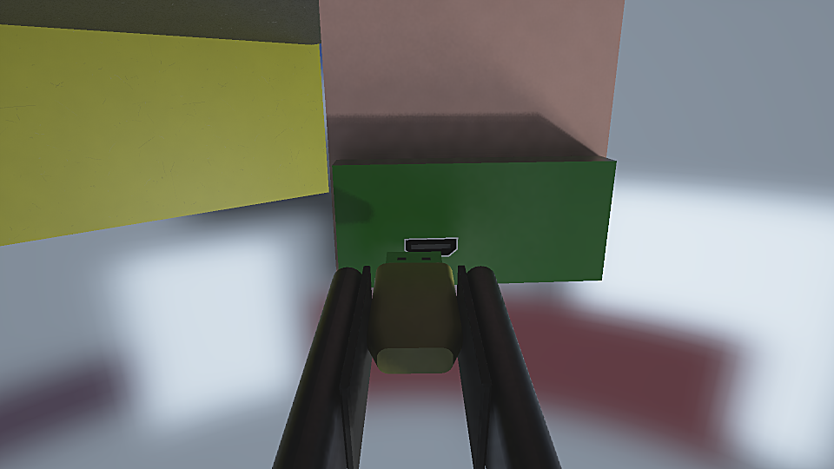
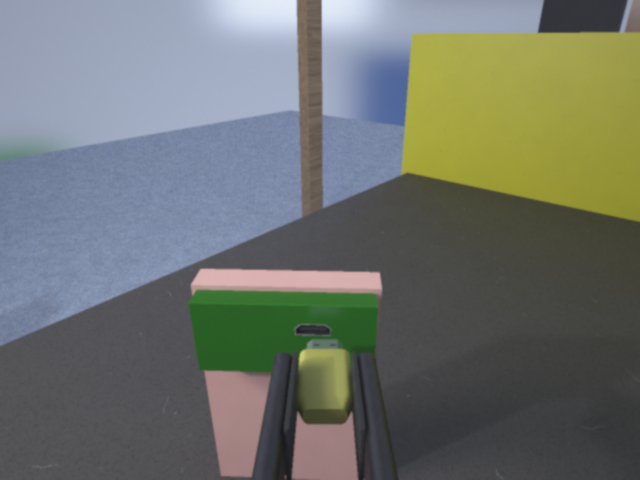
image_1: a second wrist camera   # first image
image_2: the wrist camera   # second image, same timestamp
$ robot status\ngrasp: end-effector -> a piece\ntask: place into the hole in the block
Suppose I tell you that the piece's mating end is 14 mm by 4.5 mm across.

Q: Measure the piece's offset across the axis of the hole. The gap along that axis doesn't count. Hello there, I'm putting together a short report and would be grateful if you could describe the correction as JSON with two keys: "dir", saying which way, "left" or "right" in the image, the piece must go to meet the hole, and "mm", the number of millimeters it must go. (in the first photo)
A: {"dir": "right", "mm": 5}
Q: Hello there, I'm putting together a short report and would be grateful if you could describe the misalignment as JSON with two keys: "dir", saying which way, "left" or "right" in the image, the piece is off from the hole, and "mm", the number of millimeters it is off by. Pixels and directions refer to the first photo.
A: {"dir": "left", "mm": 5}
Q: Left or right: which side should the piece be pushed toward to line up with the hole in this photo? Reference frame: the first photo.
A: right
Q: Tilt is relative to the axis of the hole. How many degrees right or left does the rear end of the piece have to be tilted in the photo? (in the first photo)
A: 4° right.
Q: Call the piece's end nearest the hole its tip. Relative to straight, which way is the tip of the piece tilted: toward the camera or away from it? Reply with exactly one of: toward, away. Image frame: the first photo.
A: toward
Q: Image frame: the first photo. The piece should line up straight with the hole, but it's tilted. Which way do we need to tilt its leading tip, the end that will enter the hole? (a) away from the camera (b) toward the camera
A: a
